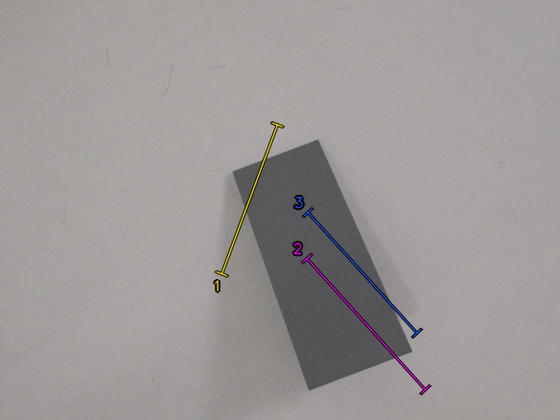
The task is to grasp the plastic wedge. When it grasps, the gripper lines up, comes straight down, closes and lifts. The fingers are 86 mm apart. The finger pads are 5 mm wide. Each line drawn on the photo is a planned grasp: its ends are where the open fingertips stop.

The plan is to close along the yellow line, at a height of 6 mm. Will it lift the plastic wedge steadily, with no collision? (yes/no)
no
